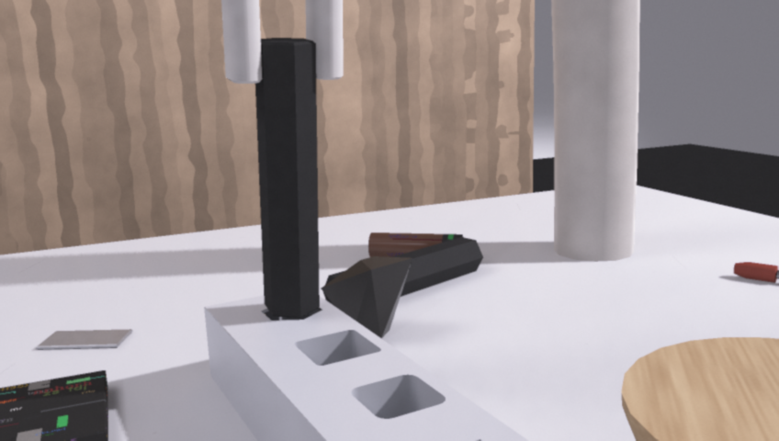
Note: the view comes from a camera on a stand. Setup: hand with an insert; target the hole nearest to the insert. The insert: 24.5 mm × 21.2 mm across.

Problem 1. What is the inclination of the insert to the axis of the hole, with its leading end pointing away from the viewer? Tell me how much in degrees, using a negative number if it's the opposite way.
6
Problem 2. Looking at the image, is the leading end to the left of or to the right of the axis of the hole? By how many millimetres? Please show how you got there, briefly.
Leading end at [291, 307], hole at [291, 310]
Gap along the axis ≈ 1.4 mm
Pushed straight in, it lands at [292, 310]
Its miss has a component of 0.3 px to the right
Scale that way ≈ 2.31 px/mm
Offset = 0.3 / 2.31 = 0.1 mm
So: right, 0.1 mm
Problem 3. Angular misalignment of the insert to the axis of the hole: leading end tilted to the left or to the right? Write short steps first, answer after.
Leading end at [291, 307]
50 mm back along its center line: [288, 197]
If it were straight, that would be at [284, 194]
The difference has a component of 4.4 px to the right
At about 2.42 px/mm, that's 4.4 / 2.42 = 1.8 mm
Its top leans asin(1.8 / 50) = 2° that way, so its leading end points to the left
So: left
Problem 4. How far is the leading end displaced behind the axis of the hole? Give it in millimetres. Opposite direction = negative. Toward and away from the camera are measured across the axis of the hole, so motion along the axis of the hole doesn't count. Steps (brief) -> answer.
Leading end at [291, 307], hole at [291, 310]
Gap along the axis ≈ 1.4 mm
Pushed straight in, it lands at [292, 310]
Its miss has a component of 0.0 px away from the viewer
Scale that way ≈ 0.77 px/mm
Offset = 0.0 / 0.77 = 0.0 mm
So: 0.0
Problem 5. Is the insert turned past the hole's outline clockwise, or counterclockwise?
clockwise
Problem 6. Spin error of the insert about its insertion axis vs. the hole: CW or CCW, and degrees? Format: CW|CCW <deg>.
CW 3
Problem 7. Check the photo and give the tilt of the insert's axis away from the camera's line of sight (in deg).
64°
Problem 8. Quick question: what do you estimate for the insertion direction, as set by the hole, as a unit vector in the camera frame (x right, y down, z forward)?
[0.03, 0.97, 0.23]
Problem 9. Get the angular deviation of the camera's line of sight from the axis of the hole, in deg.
70°
